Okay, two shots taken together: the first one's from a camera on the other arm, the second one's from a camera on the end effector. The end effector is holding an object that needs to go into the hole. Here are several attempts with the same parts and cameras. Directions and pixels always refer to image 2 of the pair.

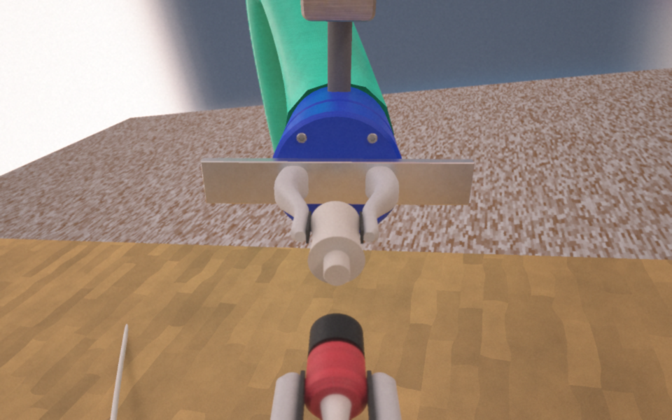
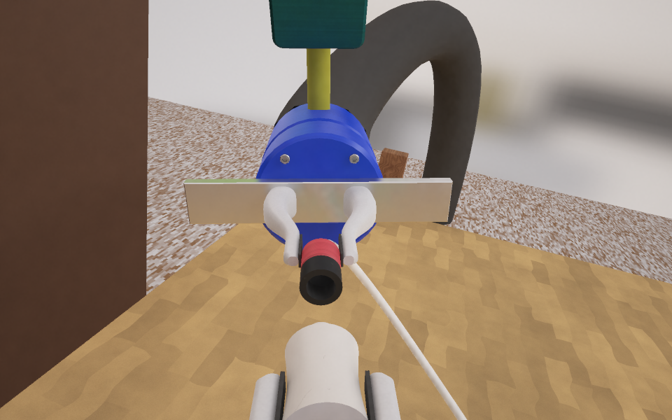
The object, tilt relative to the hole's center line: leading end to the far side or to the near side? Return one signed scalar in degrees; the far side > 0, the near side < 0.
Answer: 2
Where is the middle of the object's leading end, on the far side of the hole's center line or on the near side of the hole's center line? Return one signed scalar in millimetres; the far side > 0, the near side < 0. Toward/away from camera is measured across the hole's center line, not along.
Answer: -2.1
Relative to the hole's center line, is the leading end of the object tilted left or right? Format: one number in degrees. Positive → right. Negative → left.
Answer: -1

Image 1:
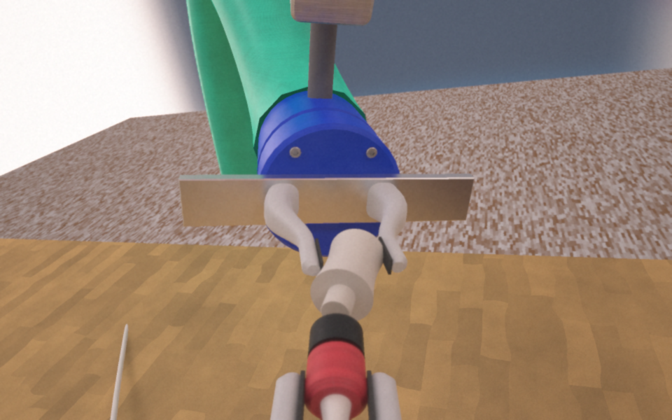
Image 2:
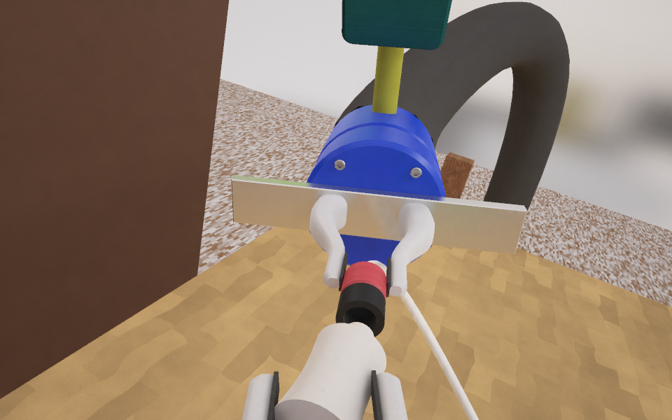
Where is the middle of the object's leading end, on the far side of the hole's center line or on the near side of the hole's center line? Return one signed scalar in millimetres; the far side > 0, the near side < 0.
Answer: -1.3
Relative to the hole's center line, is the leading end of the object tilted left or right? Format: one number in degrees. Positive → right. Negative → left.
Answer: 13

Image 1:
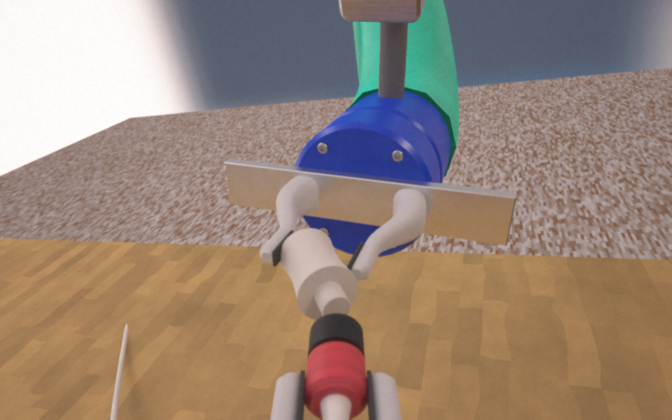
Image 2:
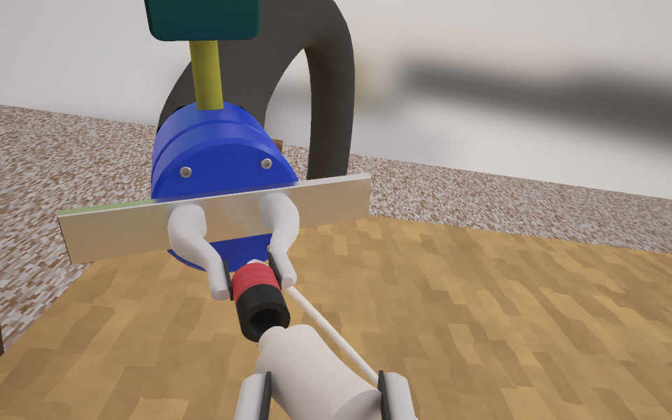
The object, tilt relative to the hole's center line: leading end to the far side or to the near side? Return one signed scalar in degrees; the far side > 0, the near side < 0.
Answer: -4
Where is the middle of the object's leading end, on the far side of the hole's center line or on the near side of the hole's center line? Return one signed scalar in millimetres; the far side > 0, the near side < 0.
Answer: -1.4
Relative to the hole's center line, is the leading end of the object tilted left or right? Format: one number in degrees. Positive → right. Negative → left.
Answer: -19
